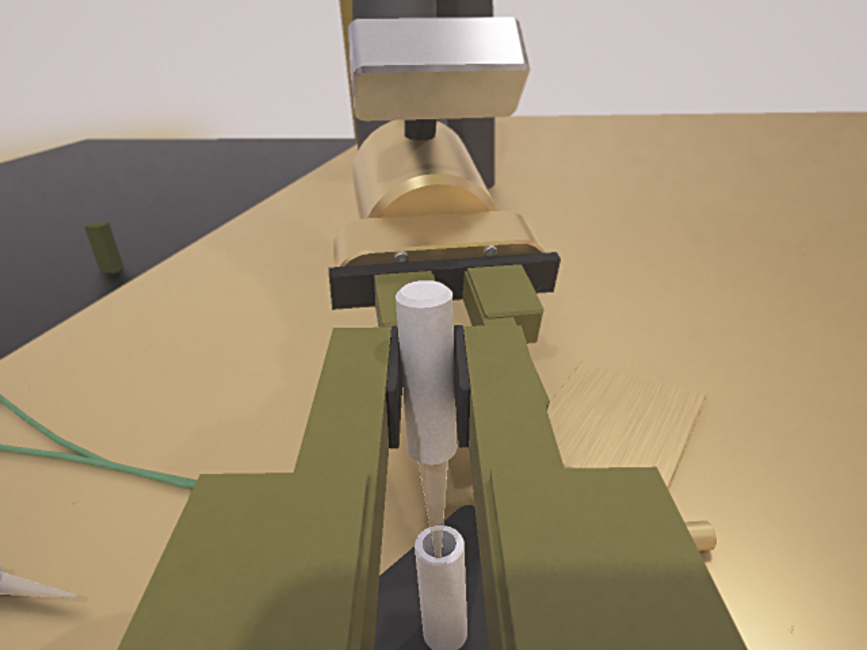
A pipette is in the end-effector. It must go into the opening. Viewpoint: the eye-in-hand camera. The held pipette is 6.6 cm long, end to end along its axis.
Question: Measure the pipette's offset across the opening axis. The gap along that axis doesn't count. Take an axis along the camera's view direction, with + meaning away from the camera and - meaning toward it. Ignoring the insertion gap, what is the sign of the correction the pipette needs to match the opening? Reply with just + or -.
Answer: +

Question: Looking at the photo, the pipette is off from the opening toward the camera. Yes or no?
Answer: Yes
